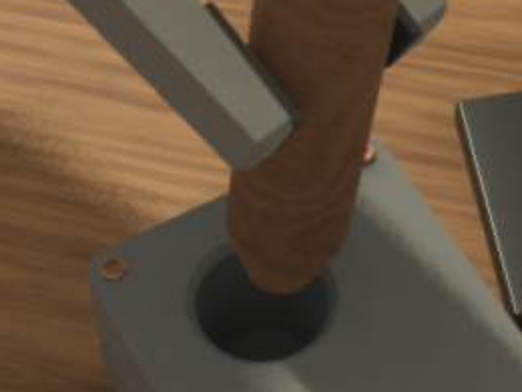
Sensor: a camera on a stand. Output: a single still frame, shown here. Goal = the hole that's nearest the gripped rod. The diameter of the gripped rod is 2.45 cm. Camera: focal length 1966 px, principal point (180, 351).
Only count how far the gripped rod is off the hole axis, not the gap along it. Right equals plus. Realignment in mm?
-4 mm
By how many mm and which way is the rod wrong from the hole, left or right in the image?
4 mm right
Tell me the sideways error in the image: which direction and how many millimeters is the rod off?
Right, 4 mm
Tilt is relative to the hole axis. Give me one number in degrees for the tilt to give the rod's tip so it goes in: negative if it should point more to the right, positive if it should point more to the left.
-7°
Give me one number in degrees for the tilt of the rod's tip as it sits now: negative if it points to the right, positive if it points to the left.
+7°
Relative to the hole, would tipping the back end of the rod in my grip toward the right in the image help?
No
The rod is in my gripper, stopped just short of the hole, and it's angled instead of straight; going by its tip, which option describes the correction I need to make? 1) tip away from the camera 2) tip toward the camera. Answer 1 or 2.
1
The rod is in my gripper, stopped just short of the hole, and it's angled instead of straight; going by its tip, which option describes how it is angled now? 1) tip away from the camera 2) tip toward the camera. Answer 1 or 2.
2
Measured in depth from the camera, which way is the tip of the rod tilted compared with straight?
Toward the camera
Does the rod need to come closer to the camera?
Yes.
